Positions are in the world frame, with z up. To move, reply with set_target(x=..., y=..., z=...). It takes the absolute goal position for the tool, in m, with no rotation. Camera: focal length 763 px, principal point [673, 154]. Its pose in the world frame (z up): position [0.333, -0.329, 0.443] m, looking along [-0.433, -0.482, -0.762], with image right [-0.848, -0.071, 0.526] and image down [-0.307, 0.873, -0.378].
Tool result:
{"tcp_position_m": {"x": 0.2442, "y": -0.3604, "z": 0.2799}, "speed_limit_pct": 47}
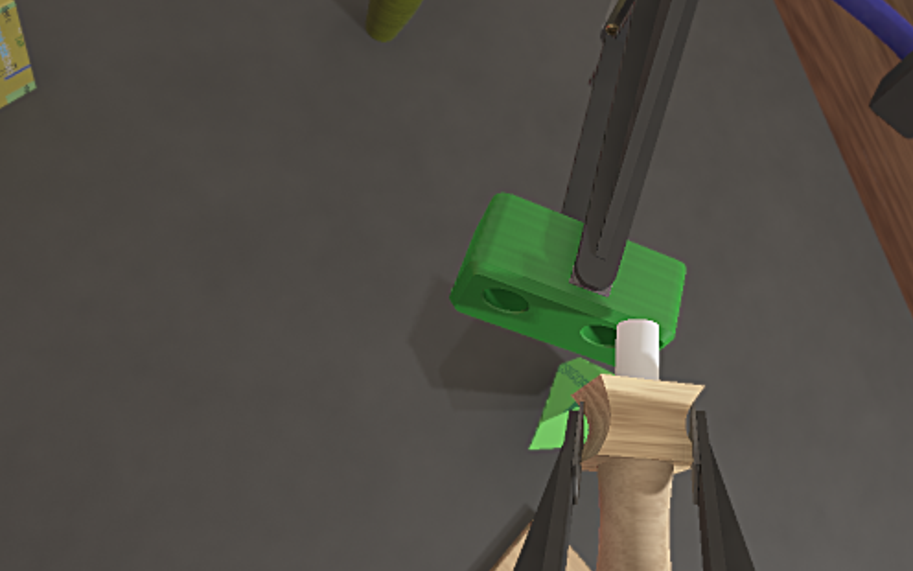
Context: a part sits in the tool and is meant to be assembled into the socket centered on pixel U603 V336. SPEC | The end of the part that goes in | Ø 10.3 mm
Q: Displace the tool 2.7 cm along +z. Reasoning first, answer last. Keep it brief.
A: Now at {"x": 0.2442, "y": -0.3604, "z": 0.2799}
Move by {"x": 0.0000, "y": 0.0000, "z": 0.0270}
x: 0.2442 + 0.0000 = 0.2442
y: -0.3604 + 0.0000 = -0.3604
z: 0.2799 + 0.0270 = 0.3069
Answer: set_target(x=0.2442, y=-0.3604, z=0.3069)
